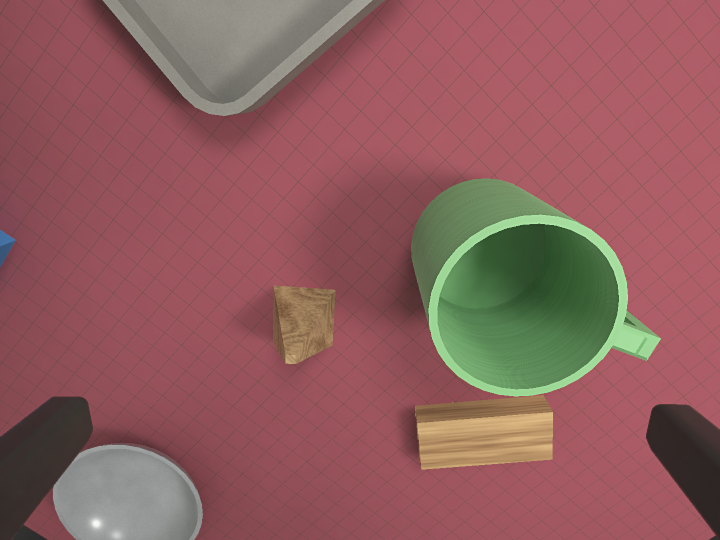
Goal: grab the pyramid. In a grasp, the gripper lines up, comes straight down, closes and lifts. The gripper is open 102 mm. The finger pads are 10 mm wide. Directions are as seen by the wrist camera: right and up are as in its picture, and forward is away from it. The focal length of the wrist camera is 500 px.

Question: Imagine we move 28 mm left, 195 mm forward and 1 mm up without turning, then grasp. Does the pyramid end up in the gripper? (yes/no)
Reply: yes
